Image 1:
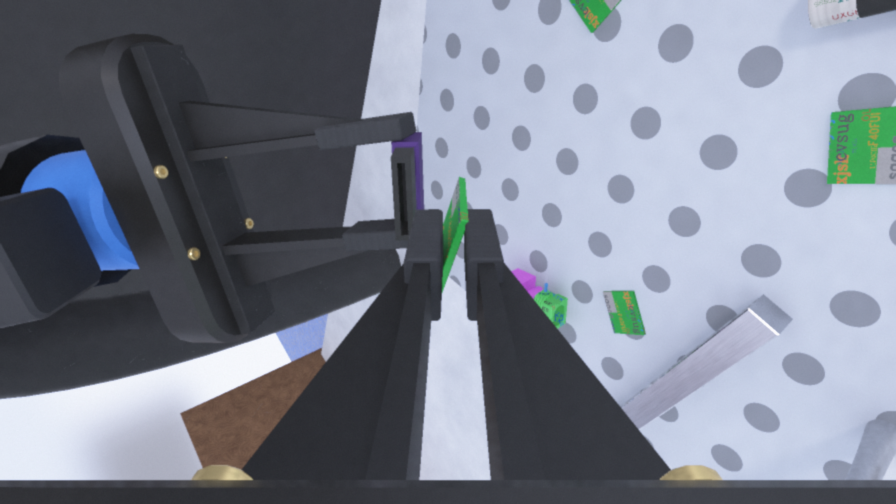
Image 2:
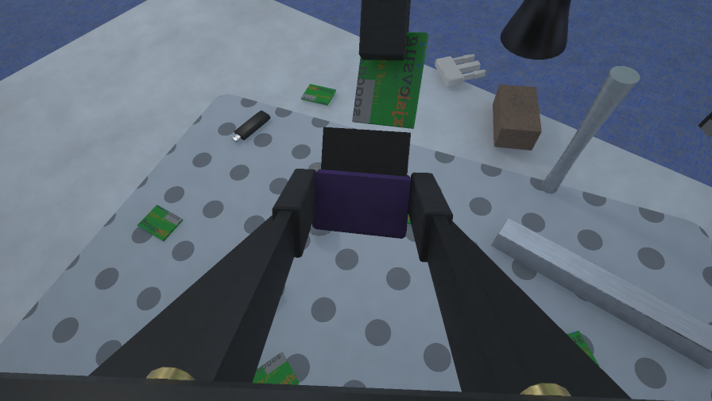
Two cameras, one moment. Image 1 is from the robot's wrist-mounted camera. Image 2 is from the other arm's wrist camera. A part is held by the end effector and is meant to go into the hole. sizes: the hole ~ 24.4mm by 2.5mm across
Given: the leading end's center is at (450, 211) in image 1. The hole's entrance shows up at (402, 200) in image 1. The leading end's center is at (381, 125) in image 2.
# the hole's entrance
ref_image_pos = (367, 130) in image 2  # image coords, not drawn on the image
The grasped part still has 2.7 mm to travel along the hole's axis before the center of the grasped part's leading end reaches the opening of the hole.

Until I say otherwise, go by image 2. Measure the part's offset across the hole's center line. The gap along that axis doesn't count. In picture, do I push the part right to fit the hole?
No
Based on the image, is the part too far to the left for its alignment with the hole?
No
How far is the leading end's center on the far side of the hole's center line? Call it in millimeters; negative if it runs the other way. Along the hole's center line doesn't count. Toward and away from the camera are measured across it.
14.9
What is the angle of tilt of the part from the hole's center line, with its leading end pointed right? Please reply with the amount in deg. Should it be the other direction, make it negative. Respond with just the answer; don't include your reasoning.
-4
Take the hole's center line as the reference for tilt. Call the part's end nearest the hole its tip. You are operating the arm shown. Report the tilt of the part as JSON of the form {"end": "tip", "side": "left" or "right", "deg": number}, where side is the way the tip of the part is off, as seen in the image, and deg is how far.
{"end": "tip", "side": "left", "deg": 4}
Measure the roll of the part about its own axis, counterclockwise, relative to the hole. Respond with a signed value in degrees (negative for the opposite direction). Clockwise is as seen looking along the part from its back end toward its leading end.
-18
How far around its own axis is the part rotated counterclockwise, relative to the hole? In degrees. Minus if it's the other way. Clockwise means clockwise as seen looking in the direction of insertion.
-18
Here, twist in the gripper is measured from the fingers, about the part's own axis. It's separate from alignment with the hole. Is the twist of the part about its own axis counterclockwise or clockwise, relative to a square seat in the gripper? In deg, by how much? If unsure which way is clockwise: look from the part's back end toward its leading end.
clockwise, 18°
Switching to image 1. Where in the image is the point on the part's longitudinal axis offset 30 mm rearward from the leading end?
(450, 257)
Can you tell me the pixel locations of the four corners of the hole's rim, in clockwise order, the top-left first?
(396, 163), (404, 162), (408, 235), (401, 235)
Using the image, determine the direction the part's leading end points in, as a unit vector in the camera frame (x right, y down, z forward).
[0.01, -0.48, 0.88]
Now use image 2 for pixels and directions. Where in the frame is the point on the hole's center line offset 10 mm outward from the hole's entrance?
(369, 98)
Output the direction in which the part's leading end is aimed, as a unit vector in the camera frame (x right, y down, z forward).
[-0.13, 0.98, 0.16]
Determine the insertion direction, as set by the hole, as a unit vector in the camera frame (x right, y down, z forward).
[-0.07, 0.99, 0.15]
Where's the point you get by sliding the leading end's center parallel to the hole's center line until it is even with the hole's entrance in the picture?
(381, 132)
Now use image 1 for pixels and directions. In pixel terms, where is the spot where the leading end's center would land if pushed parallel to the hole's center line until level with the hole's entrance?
(450, 208)
